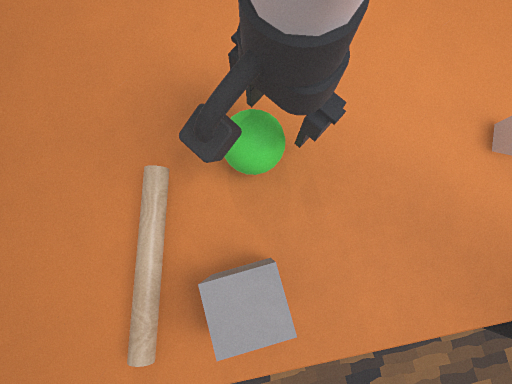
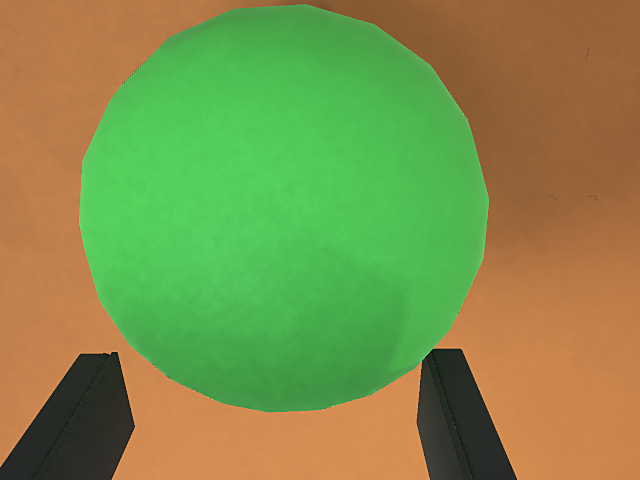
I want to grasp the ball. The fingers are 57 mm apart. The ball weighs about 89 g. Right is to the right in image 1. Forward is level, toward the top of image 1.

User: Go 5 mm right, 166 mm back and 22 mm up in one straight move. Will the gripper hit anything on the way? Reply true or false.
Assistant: true
